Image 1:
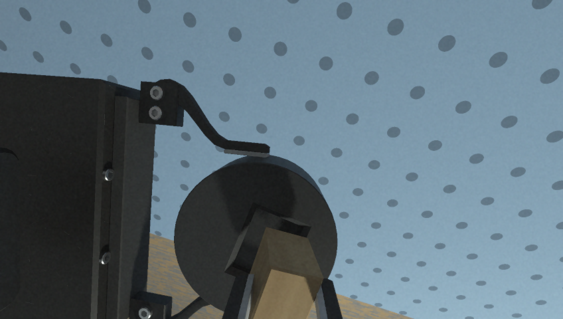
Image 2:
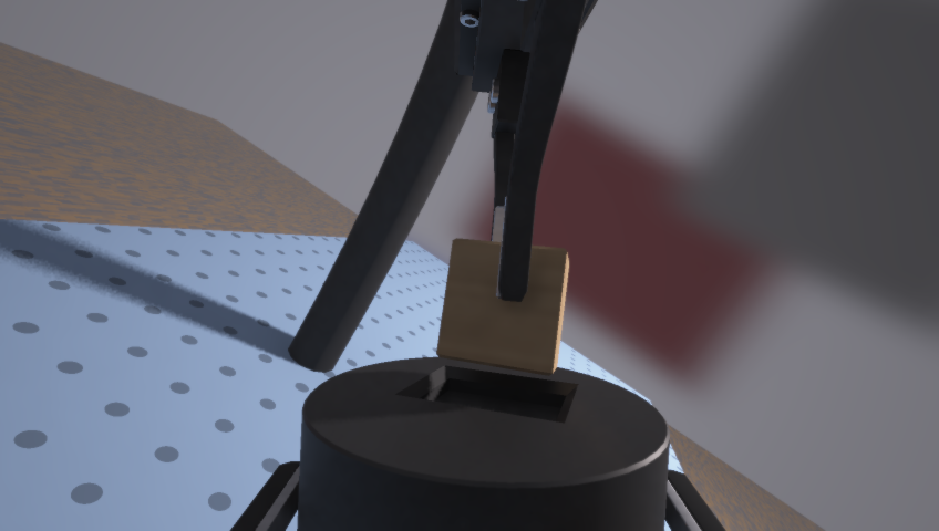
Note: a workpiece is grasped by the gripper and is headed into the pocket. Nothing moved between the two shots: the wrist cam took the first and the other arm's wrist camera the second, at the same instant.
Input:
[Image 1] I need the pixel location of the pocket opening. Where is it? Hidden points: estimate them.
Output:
(267, 249)
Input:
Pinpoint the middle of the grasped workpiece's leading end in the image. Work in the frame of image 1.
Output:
(277, 258)
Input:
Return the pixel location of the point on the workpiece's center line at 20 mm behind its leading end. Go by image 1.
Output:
(283, 301)
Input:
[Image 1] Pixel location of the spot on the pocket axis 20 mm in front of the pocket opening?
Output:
(261, 282)
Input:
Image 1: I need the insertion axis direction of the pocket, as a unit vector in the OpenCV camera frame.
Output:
[0.02, -0.12, 0.99]
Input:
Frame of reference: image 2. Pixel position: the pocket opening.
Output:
(493, 388)
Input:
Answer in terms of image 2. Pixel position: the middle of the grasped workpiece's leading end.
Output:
(499, 363)
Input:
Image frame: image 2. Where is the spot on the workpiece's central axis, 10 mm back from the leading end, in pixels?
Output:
(506, 311)
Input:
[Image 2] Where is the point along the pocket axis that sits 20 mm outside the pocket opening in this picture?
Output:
(499, 279)
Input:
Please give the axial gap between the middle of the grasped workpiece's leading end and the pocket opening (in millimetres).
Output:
4 mm
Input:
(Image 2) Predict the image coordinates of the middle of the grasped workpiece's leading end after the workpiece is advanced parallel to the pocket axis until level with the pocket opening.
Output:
(498, 383)
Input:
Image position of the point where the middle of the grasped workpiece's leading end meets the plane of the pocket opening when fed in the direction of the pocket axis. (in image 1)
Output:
(277, 253)
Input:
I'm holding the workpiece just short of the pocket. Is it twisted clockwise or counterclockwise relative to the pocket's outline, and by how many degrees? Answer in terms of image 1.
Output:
Counterclockwise, 4 degrees.
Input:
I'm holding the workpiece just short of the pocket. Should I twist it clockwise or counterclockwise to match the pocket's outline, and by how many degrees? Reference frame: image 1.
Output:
Clockwise, 4 degrees.
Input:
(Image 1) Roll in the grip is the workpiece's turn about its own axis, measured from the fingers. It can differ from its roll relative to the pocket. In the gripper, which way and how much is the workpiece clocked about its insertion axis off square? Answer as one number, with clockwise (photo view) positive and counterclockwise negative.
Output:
18°
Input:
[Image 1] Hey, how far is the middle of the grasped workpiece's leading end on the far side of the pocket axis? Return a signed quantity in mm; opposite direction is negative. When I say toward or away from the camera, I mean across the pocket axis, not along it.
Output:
1
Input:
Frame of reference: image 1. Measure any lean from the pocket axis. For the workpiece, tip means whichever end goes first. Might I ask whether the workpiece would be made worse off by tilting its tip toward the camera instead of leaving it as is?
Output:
Yes
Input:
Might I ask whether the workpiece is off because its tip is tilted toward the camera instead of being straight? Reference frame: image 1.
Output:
Yes
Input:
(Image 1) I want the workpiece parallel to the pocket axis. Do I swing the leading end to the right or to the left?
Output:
right
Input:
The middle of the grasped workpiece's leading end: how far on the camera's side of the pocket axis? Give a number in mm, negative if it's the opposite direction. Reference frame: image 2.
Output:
-4
